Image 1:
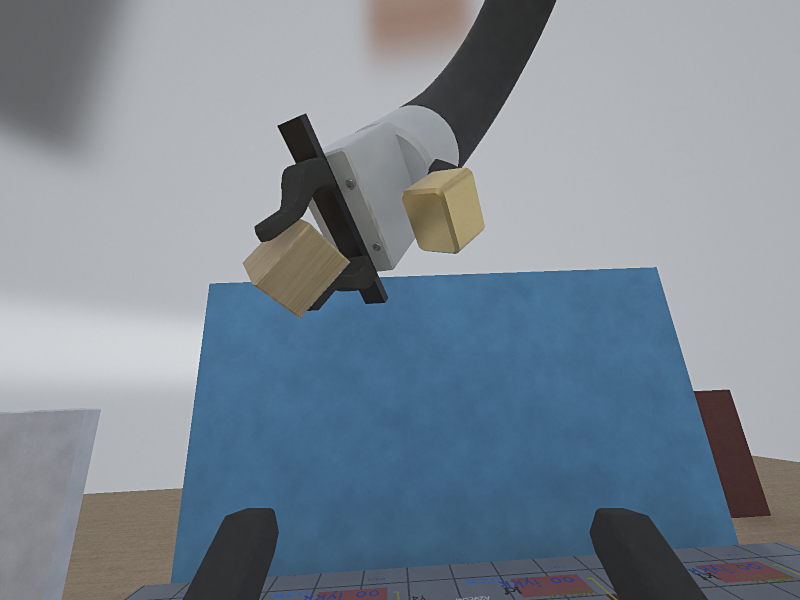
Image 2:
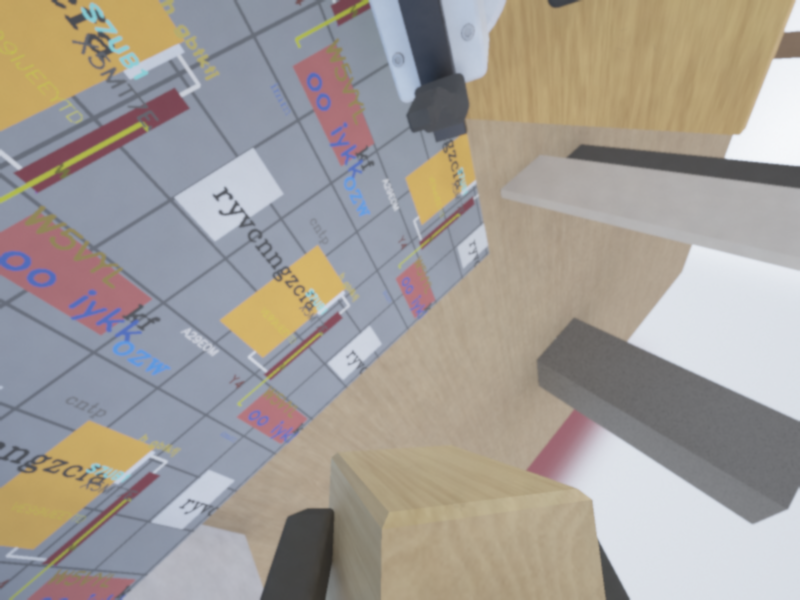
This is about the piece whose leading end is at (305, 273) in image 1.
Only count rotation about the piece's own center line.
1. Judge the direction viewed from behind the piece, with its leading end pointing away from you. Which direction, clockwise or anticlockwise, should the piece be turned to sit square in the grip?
anticlockwise
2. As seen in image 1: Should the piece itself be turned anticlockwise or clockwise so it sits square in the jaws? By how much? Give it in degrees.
clockwise, 19°
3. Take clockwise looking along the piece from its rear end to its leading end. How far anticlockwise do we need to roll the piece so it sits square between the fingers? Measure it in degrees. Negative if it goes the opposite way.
19
